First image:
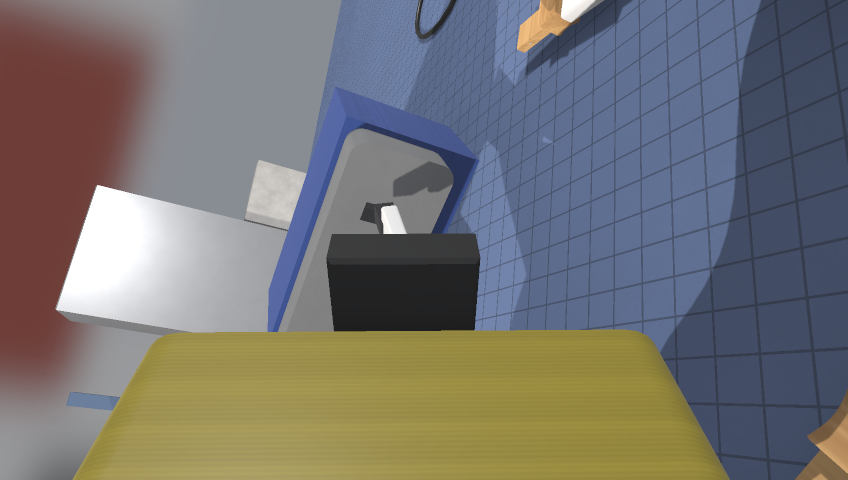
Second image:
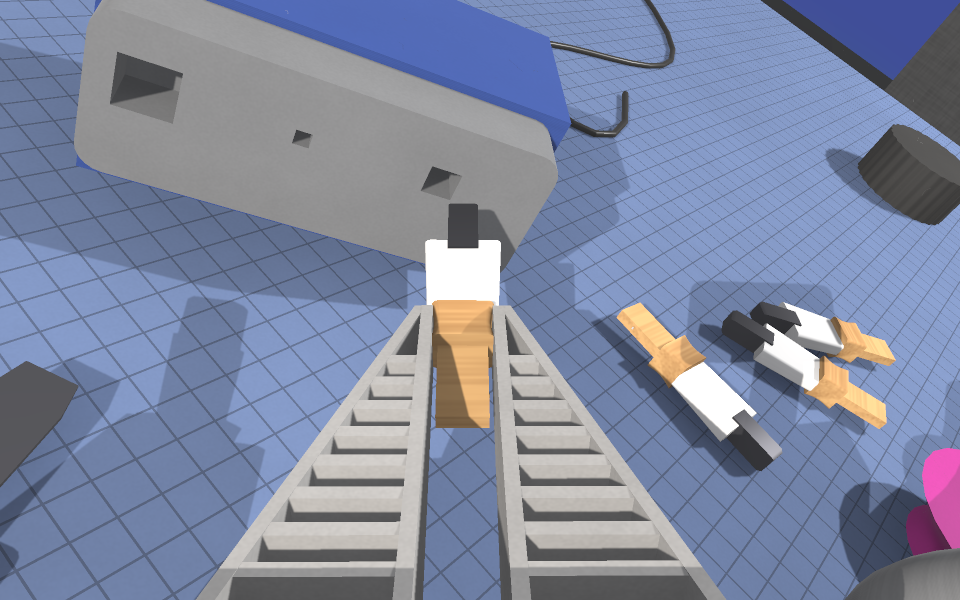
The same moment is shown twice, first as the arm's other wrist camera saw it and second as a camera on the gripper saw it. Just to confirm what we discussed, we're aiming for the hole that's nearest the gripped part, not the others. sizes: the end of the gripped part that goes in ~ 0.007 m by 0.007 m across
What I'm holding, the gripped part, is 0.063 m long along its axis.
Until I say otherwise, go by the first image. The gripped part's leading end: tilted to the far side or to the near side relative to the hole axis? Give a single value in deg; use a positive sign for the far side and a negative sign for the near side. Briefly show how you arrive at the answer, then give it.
If it were straight, the gripped part would be seen about 27° from end-on
It's seen about 30° from end-on
Its back end leans 30 - 27 = 3° to the far side, so its leading end points to the near side
Answer: -3
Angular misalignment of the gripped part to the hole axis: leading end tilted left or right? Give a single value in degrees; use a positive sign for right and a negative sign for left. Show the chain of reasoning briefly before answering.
Leading end at [383, 210]
10 mm back along its center line: [388, 223]
If it were straight, that would be at [387, 221]
The difference has a component of 0.0 px right
At about 2.77 px/mm, that's 0.0 / 2.77 = 0.0 mm
Its back end leans asin(0.0 / 10) = 0° that way
Answer: 0
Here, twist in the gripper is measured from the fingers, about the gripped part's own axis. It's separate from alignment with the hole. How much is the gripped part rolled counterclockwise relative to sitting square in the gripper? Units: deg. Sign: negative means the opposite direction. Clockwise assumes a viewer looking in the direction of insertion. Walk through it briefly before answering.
Across its leading end, its midline runs from [375, 210] to [390, 209]
Square in the fingers, that would run from [375, 210] to [390, 209]
So it's rolled about 0°
Answer: 0
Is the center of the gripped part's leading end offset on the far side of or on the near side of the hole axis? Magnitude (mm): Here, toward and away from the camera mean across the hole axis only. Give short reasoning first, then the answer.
The first image: leading end at [383, 210], hole at [372, 213]
The second image: leading end at [463, 212], hole at [441, 183]
Let g be the gap along the axis, d the offset away from the first image's camera, and s the offset to the right in the first image
s ≈ 4.3 mm
In the first image it looks 0.0 mm out along the axis: 0.46 g + 0.89 d - 0.02 s = 0.0
In the second image it looks 5.0 mm across the axis (right is positive): -0.97 d + 0.24 s = 5.0
Solving: g = 8.1 mm, d = -4.1 mm
Answer: 4.1 mm to the near side
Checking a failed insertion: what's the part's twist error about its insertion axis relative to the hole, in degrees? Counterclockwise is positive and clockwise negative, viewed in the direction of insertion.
23°
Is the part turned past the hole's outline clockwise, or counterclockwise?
counterclockwise
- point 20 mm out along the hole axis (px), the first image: [380, 237]
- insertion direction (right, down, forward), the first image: [-0.22, -0.49, 0.85]
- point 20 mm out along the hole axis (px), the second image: [443, 234]
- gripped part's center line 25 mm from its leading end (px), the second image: [462, 283]
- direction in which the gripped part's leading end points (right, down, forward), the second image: [-0.01, -0.71, 0.70]
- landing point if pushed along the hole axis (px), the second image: [461, 193]
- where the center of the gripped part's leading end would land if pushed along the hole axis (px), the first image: [379, 201]
